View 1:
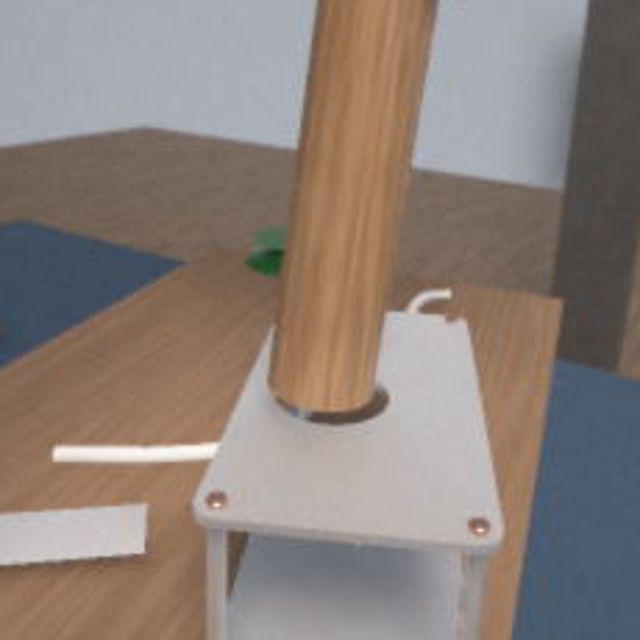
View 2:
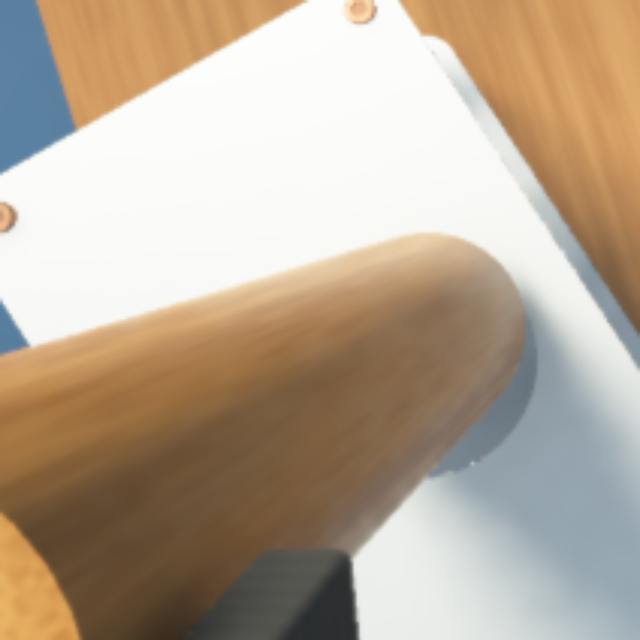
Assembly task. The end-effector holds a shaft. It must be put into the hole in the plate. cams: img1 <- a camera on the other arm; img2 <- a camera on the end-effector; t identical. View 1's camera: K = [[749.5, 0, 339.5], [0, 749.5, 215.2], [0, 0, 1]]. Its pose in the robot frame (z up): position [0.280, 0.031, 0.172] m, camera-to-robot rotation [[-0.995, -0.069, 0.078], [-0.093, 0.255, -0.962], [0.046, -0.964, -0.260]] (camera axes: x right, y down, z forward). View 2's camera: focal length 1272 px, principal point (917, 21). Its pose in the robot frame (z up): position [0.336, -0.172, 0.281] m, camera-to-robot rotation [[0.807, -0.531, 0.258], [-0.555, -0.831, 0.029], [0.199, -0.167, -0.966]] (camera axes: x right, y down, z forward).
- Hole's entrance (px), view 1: (332, 395)
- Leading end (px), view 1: (320, 385)
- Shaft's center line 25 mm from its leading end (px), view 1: (332, 303)
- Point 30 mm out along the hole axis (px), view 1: (336, 300)
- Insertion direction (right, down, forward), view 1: [-0.05, 0.96, 0.26]
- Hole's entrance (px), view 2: (426, 367)
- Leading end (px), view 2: (423, 332)
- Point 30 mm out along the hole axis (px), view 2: (387, 388)
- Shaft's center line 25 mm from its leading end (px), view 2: (378, 361)
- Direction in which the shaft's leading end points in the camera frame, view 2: [-0.14, 0.09, 0.99]
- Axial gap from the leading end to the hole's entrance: 5.4 mm
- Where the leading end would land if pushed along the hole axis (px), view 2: (429, 330)
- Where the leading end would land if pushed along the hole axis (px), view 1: (319, 401)
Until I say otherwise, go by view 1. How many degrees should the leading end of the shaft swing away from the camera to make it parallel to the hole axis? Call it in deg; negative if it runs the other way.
1
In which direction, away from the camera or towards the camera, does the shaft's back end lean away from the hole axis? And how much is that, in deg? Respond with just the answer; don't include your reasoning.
1° away
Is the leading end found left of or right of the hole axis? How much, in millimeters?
3.6 mm left
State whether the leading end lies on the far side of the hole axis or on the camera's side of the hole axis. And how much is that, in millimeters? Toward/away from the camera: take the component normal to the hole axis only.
4.3 mm to the camera's side
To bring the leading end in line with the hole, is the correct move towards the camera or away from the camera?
Away
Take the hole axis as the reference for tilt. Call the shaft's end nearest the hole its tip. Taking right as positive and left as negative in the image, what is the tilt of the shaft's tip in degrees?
-5°
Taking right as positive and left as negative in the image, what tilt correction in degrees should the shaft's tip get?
5°
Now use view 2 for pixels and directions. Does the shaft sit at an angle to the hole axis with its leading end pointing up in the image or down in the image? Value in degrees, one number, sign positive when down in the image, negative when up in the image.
-5
